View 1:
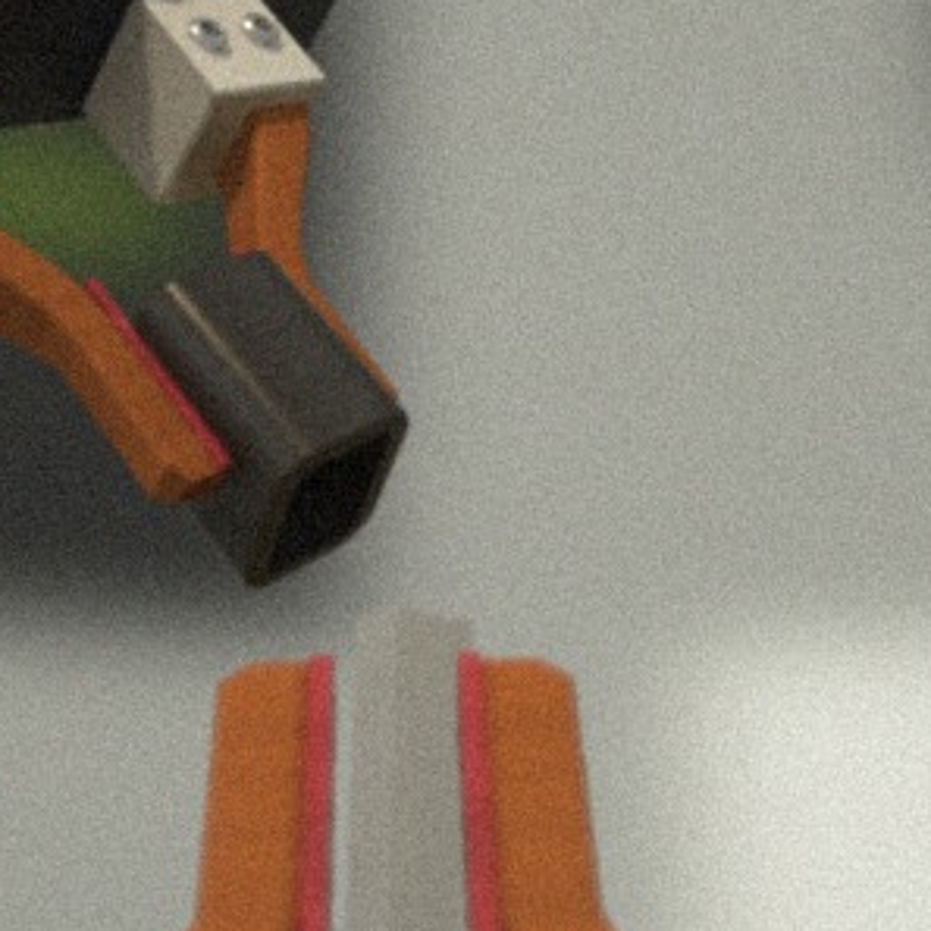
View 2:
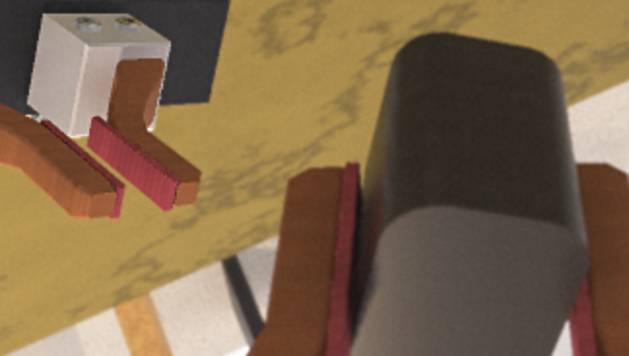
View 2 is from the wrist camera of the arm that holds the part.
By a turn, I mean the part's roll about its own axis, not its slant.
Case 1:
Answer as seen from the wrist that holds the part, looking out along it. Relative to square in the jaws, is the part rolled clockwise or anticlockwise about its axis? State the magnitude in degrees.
Clockwise, 14 degrees

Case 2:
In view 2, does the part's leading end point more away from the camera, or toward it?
Away

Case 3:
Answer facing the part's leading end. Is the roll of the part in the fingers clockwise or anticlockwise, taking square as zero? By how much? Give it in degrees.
Anticlockwise, 14 degrees
